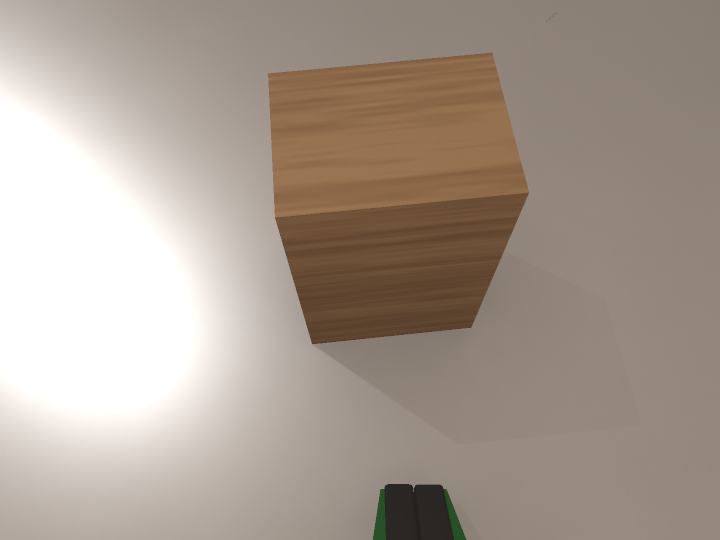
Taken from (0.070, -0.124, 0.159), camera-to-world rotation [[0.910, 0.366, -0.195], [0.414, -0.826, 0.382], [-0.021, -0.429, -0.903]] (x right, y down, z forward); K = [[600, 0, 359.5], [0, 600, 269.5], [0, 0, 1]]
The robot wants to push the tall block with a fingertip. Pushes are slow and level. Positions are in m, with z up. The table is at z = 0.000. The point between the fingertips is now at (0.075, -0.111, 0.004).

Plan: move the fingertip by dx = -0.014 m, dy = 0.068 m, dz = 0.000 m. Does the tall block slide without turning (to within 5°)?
No

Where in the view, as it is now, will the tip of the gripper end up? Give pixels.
(456, 257)
